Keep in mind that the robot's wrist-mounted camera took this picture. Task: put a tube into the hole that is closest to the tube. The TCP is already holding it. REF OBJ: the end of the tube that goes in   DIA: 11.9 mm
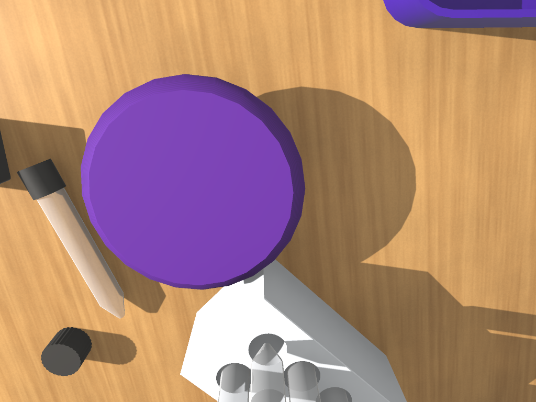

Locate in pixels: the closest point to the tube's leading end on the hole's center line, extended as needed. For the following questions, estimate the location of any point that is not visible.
(267, 351)

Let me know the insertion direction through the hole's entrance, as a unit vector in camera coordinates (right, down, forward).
[-0.02, -0.31, 0.95]

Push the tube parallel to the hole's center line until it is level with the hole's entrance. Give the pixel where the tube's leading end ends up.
(266, 343)

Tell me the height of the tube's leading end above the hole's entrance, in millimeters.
1.1 mm

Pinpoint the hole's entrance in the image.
(267, 349)

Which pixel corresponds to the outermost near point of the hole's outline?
(267, 333)

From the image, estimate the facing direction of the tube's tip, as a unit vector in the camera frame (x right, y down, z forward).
[-0.02, -0.31, 0.95]

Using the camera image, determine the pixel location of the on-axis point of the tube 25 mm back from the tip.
(267, 395)

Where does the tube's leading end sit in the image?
(266, 345)

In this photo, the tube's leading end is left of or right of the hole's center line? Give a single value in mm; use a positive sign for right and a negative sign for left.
-0.4

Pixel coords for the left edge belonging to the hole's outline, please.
(248, 350)

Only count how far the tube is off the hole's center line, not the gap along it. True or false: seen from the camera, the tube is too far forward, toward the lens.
True

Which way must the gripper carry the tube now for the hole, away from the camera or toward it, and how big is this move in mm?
Away from the camera, 2.8 mm.

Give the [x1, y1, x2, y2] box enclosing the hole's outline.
[248, 333, 286, 365]

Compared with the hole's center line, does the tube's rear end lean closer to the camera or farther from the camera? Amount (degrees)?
0 degrees
